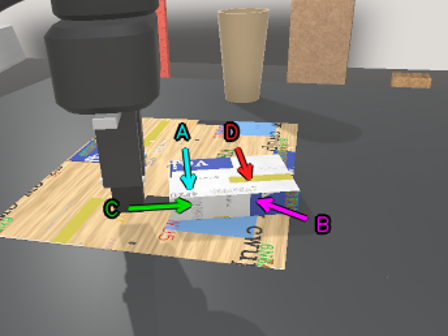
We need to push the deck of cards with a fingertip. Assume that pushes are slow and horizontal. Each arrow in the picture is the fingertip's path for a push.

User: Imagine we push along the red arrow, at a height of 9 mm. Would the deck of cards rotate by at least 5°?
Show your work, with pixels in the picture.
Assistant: The push goes from (237, 149) to (248, 177).
In the picture, it goes mostly down.
The center of mass is at (228, 185).
The push's line passes right of the center of mass.
Pushing down, right of the center of mass, turns it clockwise.
Answer: Yes
